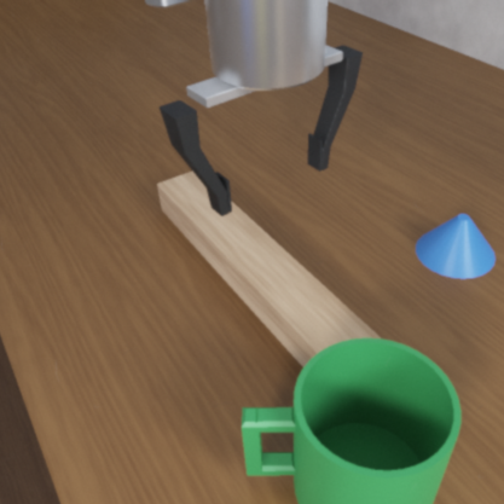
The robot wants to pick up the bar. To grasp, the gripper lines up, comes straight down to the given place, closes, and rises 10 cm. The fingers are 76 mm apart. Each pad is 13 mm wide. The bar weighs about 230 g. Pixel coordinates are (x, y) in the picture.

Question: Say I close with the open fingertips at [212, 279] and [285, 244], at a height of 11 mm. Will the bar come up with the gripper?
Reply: Yes
